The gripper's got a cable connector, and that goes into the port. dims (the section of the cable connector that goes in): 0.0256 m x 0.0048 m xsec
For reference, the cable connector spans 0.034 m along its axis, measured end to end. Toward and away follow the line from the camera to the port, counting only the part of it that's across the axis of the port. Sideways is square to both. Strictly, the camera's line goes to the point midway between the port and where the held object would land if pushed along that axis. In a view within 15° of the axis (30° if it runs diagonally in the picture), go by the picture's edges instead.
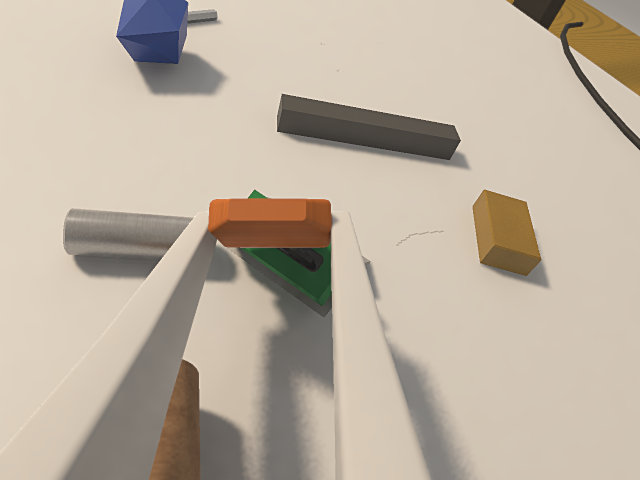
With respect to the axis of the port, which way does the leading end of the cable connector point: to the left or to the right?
left
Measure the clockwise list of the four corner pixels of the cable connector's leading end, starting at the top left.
(238, 233), (321, 233), (321, 248), (237, 248)
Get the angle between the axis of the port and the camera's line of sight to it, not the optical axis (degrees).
18°
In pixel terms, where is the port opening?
(285, 242)
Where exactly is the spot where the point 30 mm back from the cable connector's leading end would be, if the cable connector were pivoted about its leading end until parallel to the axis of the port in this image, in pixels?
(260, 207)
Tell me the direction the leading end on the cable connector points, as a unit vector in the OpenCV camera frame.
[0.00, 0.22, 0.97]
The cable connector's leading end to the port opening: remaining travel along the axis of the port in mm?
3.0 mm
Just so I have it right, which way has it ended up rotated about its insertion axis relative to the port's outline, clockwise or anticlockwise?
Anticlockwise
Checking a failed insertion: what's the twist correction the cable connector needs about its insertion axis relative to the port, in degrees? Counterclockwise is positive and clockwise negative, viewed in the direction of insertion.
-36°
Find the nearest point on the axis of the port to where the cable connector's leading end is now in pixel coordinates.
(283, 239)
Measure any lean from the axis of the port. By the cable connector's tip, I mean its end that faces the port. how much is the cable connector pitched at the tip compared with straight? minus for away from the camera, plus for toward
-5°
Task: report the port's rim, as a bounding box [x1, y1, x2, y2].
[249, 215, 322, 270]
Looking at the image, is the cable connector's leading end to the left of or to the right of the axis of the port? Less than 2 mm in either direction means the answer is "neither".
neither
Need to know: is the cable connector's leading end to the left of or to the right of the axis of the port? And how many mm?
left, 1.2 mm
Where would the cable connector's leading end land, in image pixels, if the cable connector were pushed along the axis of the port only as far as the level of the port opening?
(281, 243)
